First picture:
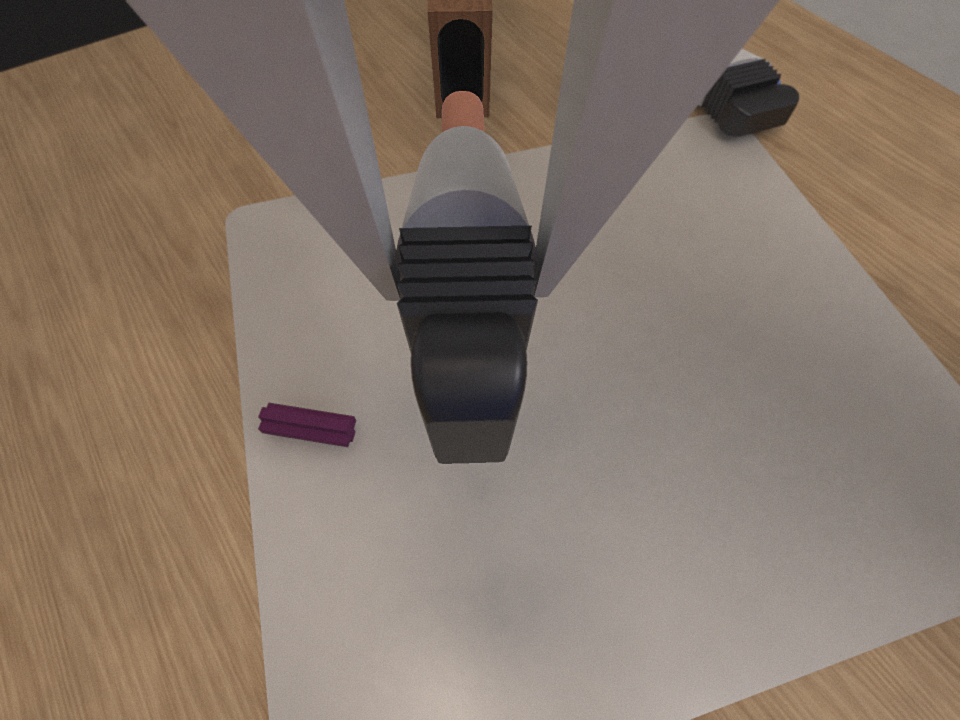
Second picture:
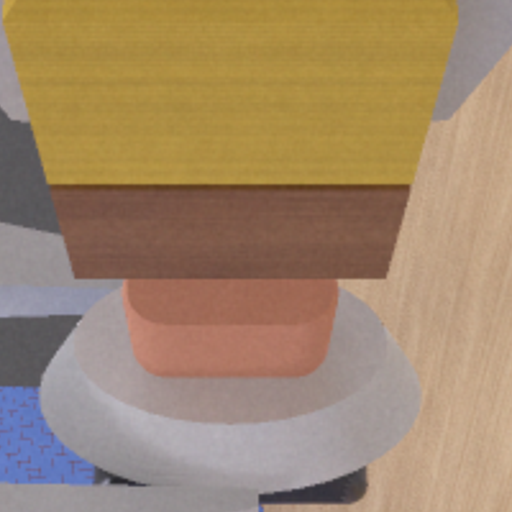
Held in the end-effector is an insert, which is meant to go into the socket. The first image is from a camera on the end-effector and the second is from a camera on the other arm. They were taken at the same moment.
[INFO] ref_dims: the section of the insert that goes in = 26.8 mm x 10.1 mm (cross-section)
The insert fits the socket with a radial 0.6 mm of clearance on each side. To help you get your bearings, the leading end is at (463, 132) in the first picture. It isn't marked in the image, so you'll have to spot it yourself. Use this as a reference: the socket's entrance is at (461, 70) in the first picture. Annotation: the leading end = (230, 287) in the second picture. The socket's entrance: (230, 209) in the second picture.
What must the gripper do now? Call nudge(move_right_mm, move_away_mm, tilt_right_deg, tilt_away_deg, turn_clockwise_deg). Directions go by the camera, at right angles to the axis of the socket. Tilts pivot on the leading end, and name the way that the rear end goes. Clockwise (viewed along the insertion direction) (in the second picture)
nudge(0.0, 0.0, 0, 0, 0)
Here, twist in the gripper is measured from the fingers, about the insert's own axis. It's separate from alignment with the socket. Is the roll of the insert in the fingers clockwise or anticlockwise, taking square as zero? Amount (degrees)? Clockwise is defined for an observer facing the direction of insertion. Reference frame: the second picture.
0°
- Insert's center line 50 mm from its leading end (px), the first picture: (467, 304)
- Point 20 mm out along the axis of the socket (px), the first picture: (463, 125)
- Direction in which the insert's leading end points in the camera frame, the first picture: [-0.03, -0.92, 0.38]
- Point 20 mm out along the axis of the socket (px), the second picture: (230, 280)
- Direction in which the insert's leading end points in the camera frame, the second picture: [0.00, -0.36, -0.93]
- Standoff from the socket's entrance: 22.4 mm
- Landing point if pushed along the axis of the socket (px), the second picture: (230, 209)
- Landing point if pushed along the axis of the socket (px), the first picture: (461, 70)
